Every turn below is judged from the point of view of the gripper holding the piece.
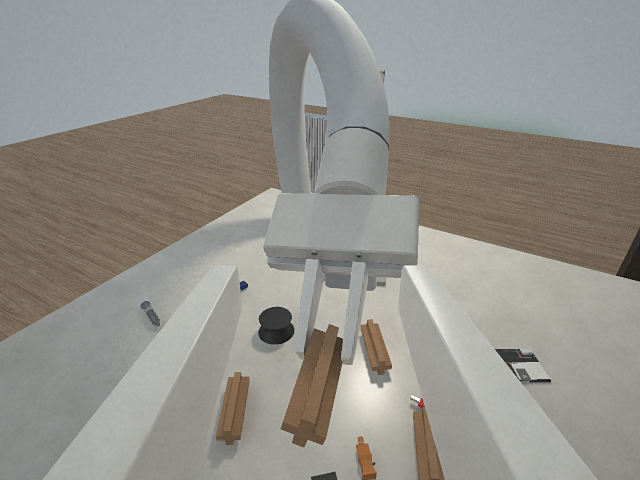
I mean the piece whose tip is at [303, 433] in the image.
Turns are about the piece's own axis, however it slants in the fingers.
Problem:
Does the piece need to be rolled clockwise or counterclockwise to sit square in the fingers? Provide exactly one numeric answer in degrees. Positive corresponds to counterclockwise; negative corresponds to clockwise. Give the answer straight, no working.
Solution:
-19.4
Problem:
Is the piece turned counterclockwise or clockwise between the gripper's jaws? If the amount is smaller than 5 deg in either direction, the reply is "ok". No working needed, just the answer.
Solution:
Counterclockwise
